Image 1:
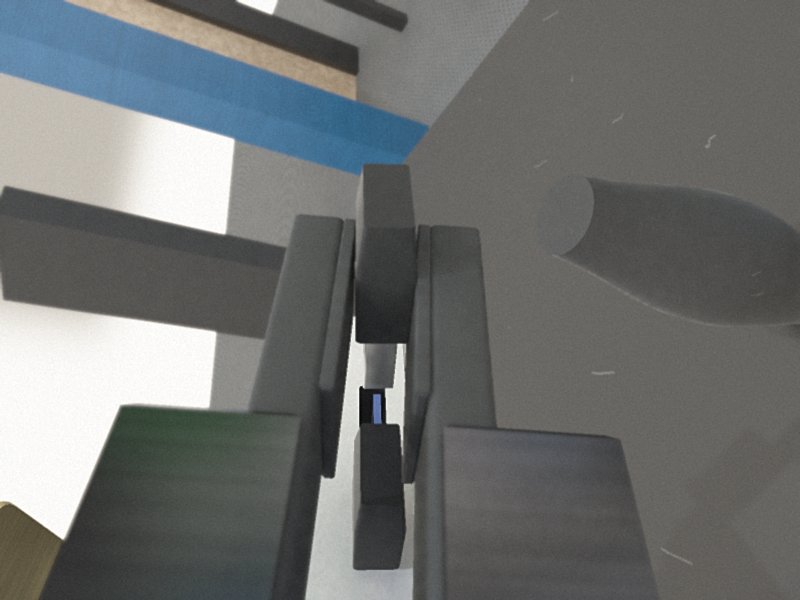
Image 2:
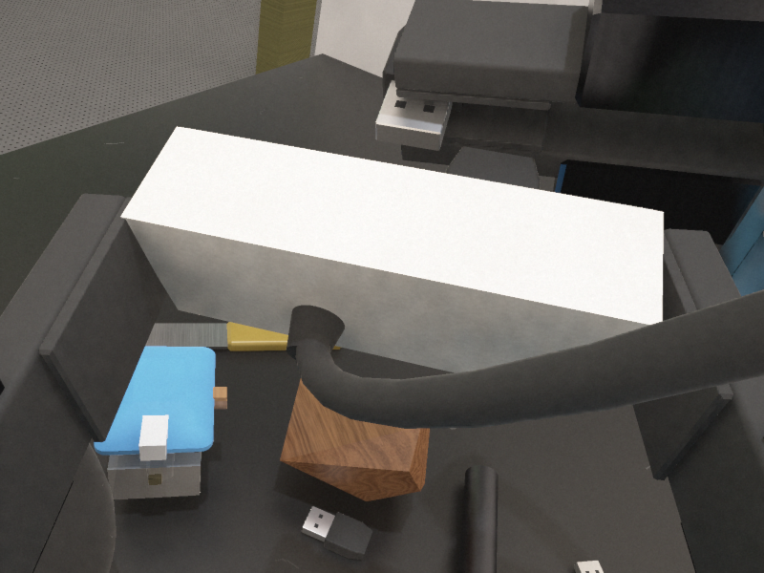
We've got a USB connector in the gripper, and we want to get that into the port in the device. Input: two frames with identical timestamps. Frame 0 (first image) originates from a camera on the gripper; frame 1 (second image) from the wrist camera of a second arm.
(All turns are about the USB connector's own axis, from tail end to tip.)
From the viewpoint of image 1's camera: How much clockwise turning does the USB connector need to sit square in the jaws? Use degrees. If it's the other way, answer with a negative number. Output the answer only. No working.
5
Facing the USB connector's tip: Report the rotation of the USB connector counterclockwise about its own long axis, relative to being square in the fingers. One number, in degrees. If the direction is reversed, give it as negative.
-5
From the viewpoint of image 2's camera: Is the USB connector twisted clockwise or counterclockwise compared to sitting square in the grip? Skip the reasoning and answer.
Clockwise
